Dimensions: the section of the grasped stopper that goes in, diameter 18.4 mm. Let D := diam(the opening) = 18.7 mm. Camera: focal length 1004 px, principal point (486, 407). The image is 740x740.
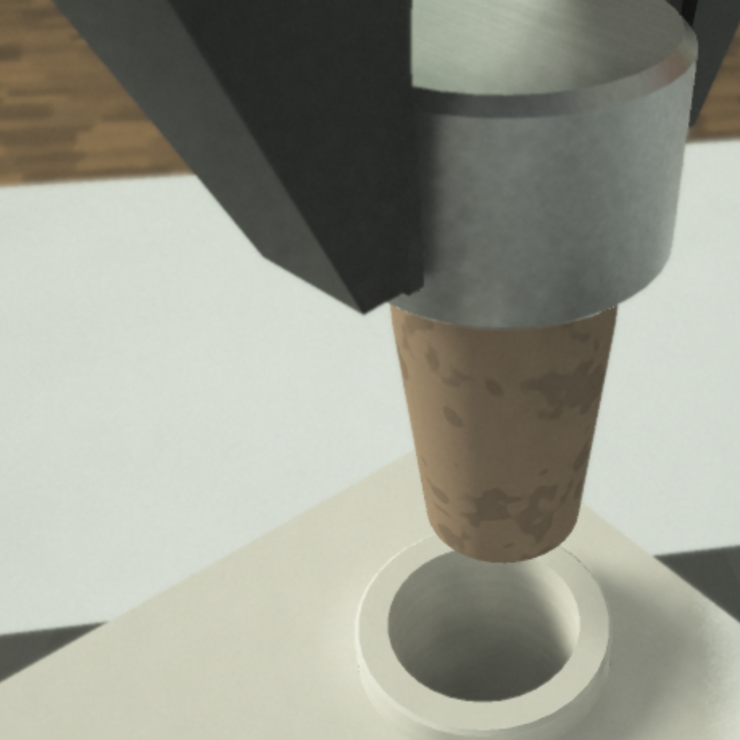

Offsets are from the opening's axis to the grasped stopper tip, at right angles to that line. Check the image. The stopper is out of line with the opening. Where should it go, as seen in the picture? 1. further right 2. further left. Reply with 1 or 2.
2
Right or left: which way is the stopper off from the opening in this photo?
It's off to the right.
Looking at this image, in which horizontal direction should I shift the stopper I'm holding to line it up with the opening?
To the left.
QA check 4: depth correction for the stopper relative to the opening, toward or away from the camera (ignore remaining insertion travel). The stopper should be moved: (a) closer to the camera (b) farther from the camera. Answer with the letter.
a
